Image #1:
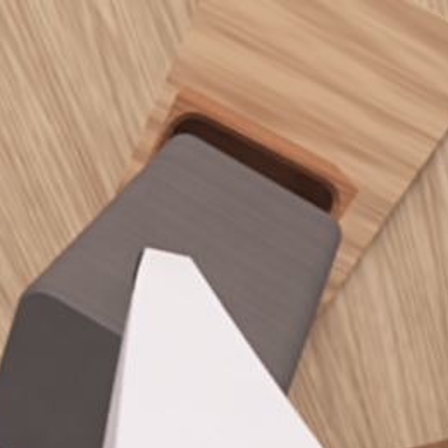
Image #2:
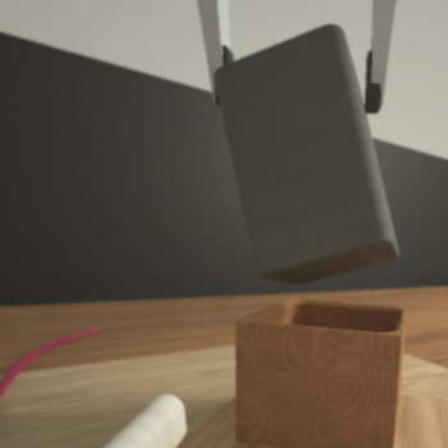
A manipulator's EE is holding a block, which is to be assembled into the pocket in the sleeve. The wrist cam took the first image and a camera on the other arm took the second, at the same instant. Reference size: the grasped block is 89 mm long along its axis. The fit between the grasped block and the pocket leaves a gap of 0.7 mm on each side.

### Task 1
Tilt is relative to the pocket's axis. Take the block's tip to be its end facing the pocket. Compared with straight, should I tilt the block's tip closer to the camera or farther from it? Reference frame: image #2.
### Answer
Farther from the camera.

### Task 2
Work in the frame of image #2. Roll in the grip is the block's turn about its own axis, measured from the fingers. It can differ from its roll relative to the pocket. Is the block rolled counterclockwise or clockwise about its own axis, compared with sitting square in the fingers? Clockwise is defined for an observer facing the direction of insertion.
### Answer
clockwise

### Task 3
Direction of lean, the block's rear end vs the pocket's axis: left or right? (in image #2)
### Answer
left
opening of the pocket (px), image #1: (218, 236)
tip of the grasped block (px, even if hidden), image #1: (217, 253)
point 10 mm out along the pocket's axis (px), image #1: (217, 243)
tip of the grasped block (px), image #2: (336, 267)
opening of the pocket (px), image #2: (334, 313)
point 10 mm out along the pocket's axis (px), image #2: (335, 292)
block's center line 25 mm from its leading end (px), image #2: (324, 216)
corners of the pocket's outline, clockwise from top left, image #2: (247, 319), (294, 299), (400, 308), (393, 333)
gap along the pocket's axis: 21.8 mm
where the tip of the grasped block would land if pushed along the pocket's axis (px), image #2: (334, 313)
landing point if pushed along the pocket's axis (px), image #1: (218, 236)

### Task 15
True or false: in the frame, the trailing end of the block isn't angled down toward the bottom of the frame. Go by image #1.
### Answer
False

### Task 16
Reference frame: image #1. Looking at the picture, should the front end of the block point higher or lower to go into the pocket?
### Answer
lower
